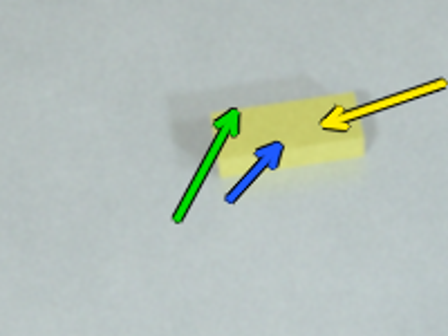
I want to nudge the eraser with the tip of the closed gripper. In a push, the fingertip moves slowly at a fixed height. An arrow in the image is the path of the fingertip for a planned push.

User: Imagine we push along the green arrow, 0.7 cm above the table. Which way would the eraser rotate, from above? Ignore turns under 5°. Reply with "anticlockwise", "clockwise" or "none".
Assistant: clockwise
